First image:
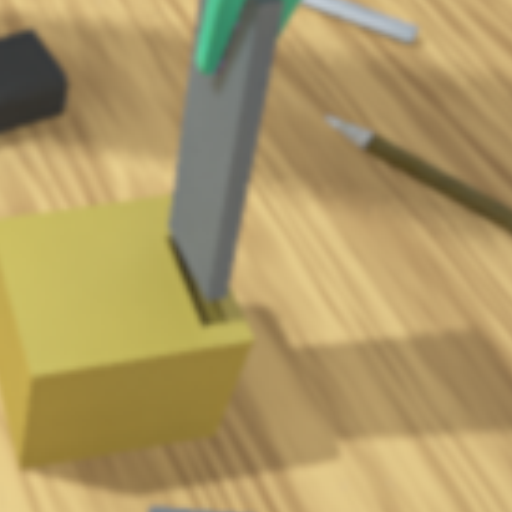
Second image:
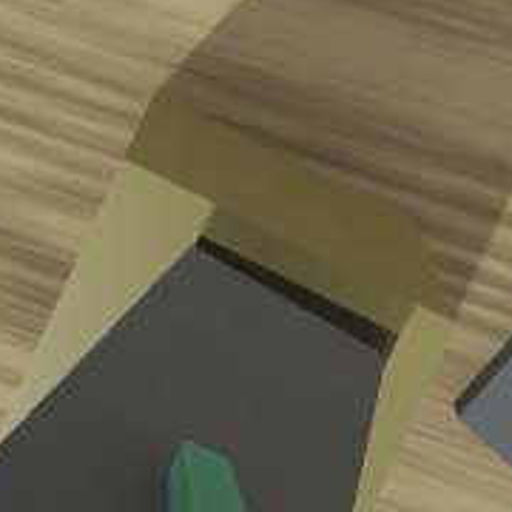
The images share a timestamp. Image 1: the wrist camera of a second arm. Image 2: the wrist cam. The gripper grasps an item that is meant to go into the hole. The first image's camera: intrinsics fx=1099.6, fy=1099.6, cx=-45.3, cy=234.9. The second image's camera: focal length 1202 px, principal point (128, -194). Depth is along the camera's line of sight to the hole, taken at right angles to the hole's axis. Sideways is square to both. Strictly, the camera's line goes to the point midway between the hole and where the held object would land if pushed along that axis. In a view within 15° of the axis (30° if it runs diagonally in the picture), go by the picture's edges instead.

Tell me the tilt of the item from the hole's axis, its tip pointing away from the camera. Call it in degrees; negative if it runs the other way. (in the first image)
-9
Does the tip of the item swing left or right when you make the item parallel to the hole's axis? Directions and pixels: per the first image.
Left
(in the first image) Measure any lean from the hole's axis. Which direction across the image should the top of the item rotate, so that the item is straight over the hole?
Right
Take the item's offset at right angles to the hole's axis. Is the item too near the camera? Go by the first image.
No
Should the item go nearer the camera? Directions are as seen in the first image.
Yes
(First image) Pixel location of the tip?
(196, 261)
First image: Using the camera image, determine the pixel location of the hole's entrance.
(195, 277)
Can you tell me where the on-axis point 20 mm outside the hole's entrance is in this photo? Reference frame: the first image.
(208, 235)
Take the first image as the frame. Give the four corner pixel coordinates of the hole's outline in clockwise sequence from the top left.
(165, 235), (189, 232), (227, 322), (202, 326)
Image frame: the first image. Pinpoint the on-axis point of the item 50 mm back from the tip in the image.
(219, 121)
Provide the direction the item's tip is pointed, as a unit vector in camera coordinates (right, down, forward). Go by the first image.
[0.03, 0.75, 0.66]
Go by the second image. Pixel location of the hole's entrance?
(288, 306)
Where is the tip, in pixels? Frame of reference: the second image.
(278, 317)
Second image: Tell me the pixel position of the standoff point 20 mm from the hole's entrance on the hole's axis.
(290, 358)
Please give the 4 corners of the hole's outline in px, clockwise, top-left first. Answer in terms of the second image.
(199, 234), (399, 334), (379, 379), (179, 278)
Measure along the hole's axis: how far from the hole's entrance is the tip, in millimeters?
5.9 mm
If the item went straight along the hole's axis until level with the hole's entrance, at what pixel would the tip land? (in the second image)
(277, 303)
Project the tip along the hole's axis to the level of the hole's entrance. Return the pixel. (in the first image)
(192, 273)
